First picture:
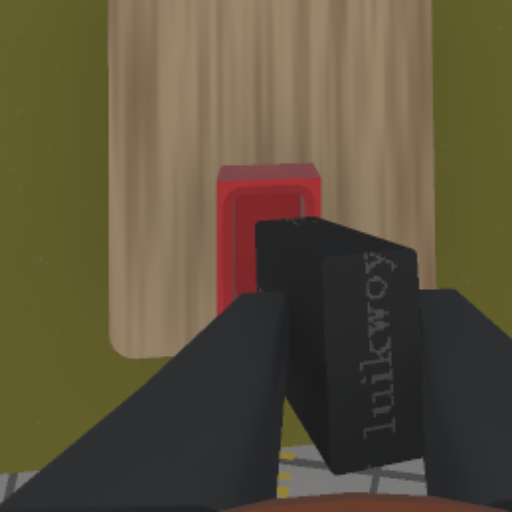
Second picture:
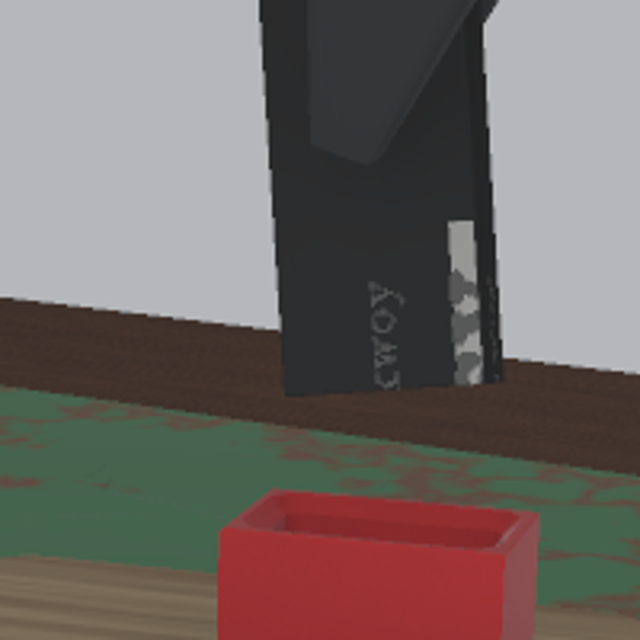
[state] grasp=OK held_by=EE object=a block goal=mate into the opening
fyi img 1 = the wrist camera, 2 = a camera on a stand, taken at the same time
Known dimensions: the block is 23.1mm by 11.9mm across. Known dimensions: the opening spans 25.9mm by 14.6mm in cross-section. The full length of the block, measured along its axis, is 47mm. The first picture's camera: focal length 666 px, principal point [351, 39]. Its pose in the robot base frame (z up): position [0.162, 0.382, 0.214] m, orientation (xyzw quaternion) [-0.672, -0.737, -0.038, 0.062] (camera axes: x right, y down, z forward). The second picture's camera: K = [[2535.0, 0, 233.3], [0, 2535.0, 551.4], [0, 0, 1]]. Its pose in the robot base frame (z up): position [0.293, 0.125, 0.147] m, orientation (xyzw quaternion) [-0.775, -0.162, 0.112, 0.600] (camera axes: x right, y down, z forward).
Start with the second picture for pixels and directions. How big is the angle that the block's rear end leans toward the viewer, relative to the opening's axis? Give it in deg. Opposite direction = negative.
-11
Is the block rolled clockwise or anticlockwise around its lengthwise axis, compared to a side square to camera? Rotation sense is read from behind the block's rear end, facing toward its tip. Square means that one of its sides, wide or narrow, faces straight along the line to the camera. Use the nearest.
Clockwise
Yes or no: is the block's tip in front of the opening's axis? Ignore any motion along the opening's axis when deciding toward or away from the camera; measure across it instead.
No
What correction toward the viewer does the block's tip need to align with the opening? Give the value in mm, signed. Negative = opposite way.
3.0
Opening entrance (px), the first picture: [269, 260]
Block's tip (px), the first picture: [289, 284]
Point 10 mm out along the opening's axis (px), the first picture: [271, 276]
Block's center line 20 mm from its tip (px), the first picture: [317, 307]
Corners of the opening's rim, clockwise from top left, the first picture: [232, 197], [305, 194], [306, 322], [233, 327]
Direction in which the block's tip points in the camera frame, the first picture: [-0.30, 0.17, 0.94]
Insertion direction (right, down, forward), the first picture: [-0.14, 0.03, 0.99]
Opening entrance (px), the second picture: [382, 519]
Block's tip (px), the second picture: [395, 389]
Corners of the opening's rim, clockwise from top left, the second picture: [254, 524], [289, 495], [507, 515], [482, 545]
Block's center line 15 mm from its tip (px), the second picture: [386, 256]
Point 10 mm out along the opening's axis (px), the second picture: [385, 433]
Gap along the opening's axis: 14.4 mm
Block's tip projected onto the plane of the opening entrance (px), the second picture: [390, 513]
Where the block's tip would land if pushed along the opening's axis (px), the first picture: [285, 260]
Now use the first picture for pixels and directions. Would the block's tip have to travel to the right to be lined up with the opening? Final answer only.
No
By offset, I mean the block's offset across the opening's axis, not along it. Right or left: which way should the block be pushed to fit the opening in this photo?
It should be pushed to the left.
